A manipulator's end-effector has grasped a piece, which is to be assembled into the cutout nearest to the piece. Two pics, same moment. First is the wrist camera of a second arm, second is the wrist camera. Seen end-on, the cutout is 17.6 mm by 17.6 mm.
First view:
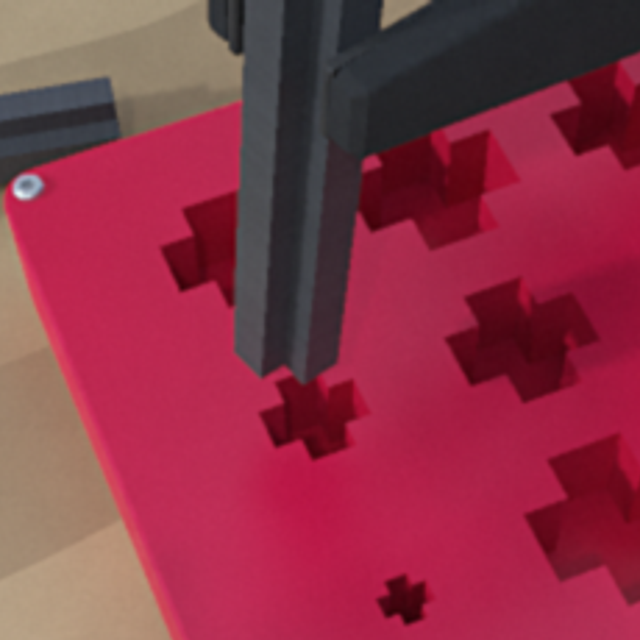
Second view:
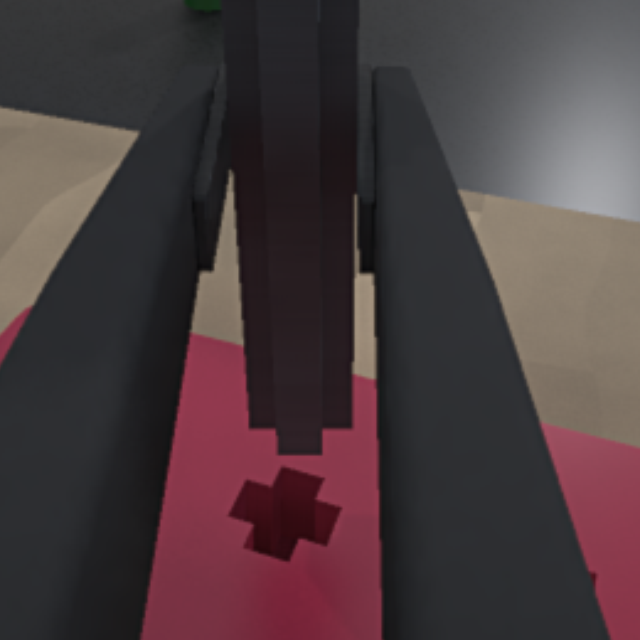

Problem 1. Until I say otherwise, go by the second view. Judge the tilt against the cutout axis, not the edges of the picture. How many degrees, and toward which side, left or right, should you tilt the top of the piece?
2 degrees, right

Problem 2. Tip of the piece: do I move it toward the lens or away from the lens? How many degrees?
Toward the lens, 6°

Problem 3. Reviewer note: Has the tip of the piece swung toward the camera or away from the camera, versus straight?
The tip has swung 6° away from the camera.

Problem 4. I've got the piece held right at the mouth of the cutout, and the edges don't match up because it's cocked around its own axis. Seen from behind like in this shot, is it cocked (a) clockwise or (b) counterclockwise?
b

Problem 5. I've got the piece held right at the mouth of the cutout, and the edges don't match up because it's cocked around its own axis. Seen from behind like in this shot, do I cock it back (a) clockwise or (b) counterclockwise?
a

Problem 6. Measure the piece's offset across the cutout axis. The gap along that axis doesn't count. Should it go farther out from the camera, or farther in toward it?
Farther in toward the camera, 3 mm.

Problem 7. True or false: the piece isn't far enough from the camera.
False

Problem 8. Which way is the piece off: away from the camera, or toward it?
away

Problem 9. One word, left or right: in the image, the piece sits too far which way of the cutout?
right
